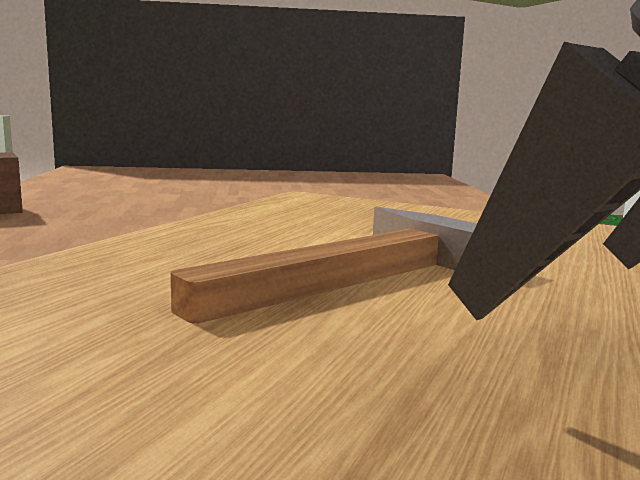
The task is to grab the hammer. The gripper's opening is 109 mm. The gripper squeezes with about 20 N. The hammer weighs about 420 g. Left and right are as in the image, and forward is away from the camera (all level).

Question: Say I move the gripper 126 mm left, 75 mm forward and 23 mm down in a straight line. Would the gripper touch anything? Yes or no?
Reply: Yes
